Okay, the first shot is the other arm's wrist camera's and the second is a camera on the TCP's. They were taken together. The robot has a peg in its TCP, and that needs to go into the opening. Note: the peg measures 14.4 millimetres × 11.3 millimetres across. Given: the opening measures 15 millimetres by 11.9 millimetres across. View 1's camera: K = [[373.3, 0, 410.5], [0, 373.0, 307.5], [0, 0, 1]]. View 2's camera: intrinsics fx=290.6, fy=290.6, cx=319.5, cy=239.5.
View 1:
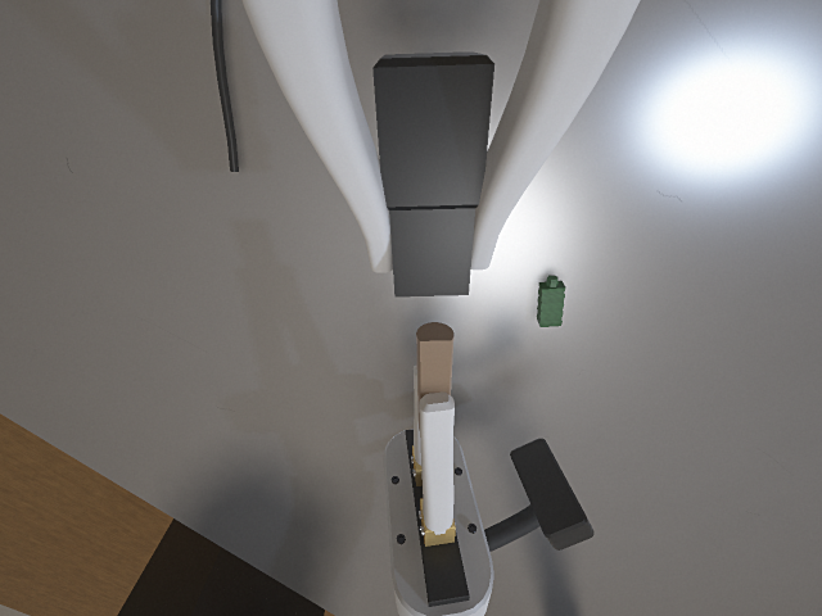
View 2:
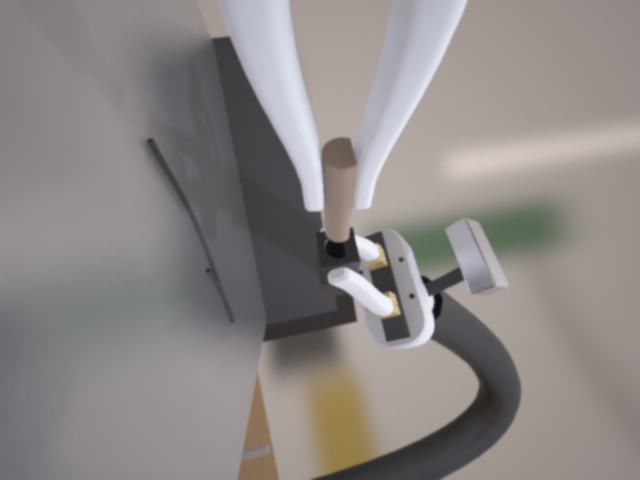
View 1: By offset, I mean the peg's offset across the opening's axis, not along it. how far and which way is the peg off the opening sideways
2.0 mm right
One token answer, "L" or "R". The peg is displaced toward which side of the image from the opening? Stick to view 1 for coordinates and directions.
R
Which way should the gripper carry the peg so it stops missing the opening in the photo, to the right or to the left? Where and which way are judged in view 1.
It should carry it to the left.
